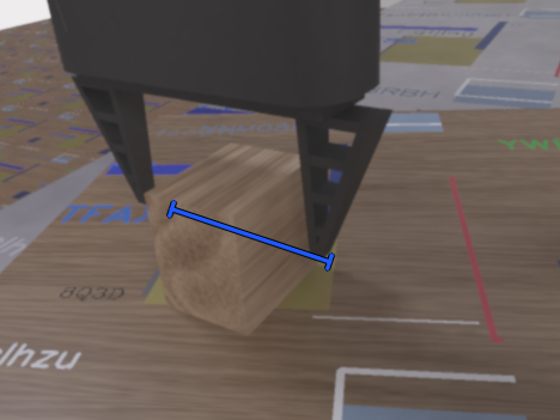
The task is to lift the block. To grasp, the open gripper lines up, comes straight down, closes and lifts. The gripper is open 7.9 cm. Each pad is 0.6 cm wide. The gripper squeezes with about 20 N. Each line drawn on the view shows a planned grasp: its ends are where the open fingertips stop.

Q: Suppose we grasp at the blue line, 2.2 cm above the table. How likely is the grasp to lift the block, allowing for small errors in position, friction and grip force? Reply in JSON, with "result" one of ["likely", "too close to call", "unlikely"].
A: {"result": "likely"}
